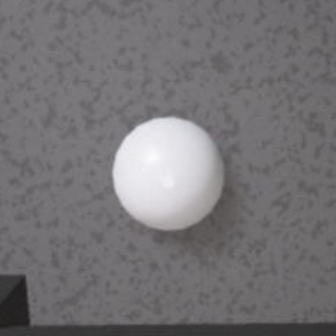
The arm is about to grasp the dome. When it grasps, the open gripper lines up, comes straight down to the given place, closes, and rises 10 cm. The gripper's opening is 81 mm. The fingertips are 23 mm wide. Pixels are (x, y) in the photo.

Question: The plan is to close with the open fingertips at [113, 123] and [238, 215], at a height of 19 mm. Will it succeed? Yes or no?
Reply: No
